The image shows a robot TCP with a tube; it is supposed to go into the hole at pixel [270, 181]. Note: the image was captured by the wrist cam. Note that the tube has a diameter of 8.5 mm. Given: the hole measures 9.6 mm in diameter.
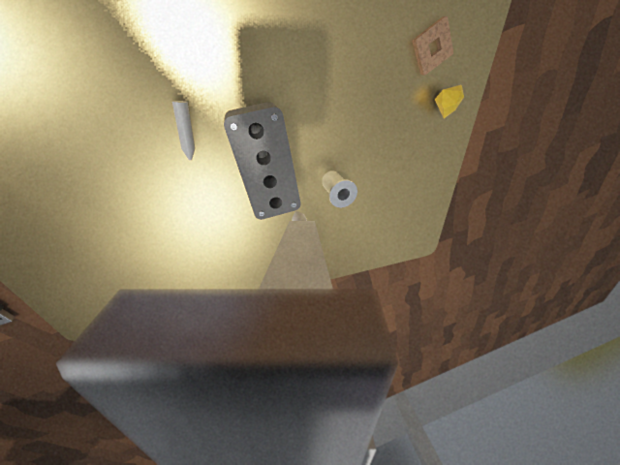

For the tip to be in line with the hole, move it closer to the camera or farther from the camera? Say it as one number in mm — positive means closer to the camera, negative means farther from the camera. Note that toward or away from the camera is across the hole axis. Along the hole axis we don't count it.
12.9
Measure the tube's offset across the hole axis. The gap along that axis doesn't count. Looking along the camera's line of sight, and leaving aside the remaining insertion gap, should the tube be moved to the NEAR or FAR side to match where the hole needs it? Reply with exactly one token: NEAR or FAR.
NEAR
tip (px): (296, 212)
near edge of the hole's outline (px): (267, 175)
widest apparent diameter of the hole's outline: 14 px
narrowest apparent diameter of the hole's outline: 13 px
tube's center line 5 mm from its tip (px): (298, 216)
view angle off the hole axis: 23.0°
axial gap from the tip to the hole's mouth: 29.1 mm
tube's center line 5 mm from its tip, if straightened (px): (298, 216)
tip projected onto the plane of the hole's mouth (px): (287, 193)
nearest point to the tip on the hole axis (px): (276, 200)
